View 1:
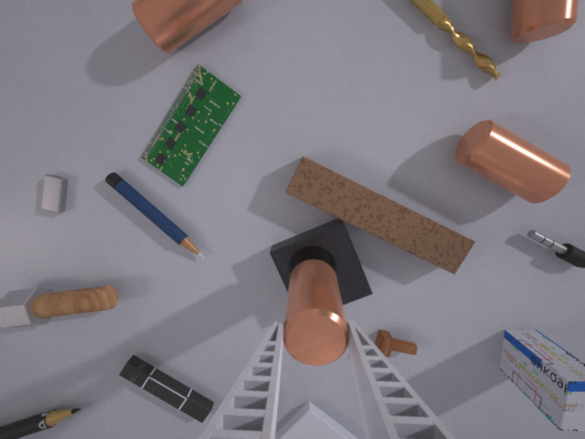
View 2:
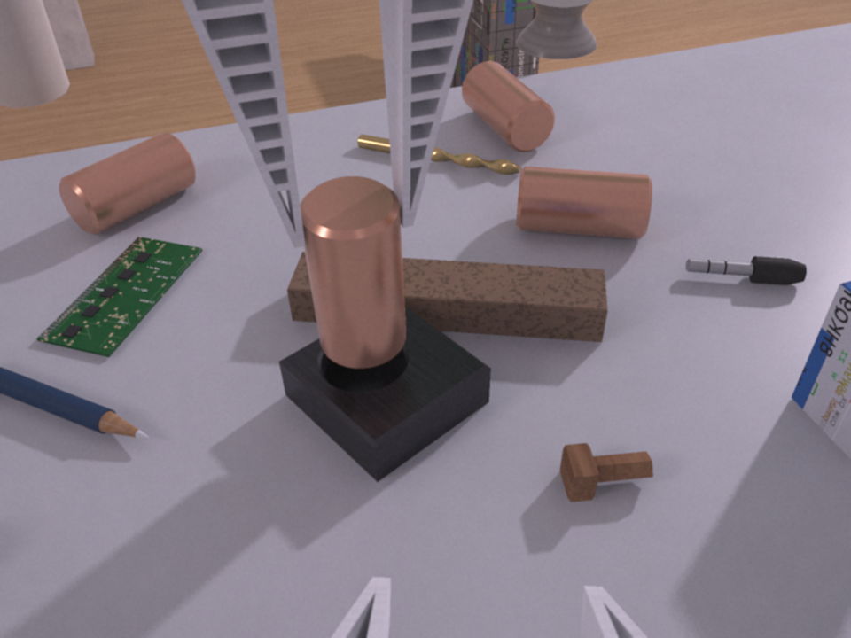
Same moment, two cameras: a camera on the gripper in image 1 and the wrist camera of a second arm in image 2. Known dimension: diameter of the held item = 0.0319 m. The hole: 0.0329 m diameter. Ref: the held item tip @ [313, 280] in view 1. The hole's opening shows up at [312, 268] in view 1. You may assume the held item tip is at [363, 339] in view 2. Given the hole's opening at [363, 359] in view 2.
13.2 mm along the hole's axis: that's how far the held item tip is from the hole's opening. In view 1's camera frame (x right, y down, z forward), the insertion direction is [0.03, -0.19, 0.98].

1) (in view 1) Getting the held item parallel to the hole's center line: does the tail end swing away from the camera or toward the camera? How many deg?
toward, 4 deg

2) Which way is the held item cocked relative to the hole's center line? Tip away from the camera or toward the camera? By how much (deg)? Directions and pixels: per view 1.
toward, 4 deg

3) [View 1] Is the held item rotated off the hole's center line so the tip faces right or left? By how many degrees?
right, 2 deg

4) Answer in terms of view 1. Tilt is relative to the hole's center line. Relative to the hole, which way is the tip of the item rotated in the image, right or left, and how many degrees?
Right, 2 degrees

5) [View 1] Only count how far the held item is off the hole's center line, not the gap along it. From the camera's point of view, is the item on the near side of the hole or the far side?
The far side.

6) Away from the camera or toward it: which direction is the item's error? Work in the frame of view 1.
Away from the camera.
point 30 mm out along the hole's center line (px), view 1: [313, 285]
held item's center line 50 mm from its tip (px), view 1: [315, 324]
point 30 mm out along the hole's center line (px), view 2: [357, 299]
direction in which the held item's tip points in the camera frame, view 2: [0.02, 0.70, 0.72]
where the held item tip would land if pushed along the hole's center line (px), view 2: [365, 364]
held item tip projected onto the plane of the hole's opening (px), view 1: [312, 273]
